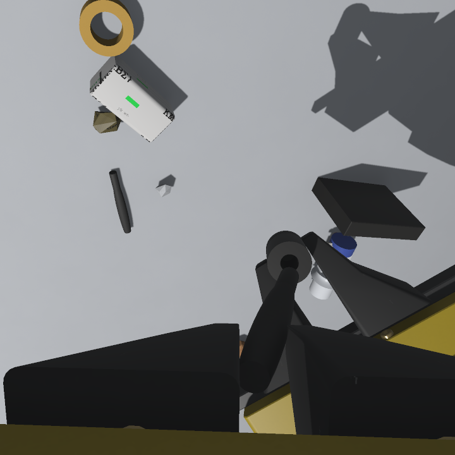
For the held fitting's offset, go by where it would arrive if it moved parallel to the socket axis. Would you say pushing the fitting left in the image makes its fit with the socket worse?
Yes
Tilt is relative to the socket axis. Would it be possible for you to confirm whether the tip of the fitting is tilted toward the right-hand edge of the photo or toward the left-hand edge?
It is tilted toward the right-hand edge.
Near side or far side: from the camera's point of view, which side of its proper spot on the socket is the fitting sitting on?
Near side
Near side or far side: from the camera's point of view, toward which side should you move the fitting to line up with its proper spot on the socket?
Far side
